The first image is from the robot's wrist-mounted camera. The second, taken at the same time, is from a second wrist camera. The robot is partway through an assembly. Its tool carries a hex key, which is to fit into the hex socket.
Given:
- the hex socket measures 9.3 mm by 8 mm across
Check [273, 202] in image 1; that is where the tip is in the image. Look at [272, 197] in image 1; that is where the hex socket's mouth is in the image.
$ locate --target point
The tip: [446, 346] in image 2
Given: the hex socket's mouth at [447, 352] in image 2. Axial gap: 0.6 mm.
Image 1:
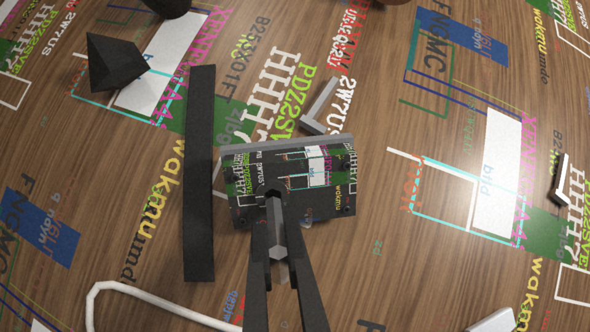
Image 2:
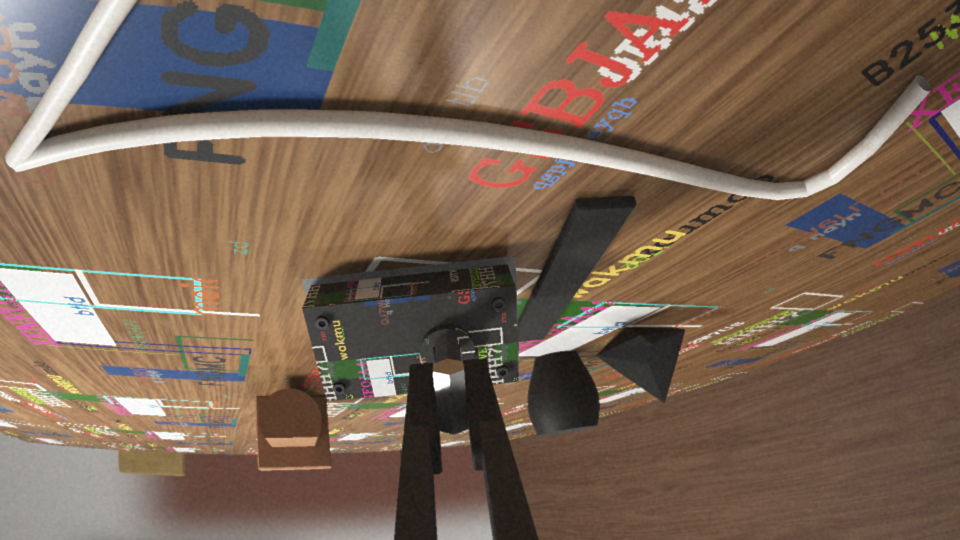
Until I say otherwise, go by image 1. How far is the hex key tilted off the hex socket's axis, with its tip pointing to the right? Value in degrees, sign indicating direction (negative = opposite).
0
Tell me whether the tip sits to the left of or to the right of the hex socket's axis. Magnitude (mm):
right, 0.1 mm
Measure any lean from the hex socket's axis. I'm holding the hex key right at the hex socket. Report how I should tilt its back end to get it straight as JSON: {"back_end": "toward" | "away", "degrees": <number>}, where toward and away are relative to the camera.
{"back_end": "toward", "degrees": 7}
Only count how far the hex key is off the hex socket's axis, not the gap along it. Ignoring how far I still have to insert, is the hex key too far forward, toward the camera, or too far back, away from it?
It's too far back.
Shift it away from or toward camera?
Toward
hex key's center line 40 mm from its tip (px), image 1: [279, 264]
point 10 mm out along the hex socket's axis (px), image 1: [273, 208]
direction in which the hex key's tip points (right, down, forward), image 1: [-0.11, -0.54, 0.83]
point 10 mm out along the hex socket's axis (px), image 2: [449, 370]
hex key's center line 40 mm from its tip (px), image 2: [452, 418]
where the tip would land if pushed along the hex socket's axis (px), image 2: [446, 345]
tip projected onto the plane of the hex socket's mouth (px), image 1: [273, 201]
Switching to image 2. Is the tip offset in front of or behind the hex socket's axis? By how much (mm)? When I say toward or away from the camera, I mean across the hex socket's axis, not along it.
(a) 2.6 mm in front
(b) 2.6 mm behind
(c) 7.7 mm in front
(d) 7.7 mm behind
a
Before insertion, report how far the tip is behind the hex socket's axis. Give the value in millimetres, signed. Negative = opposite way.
-2.6
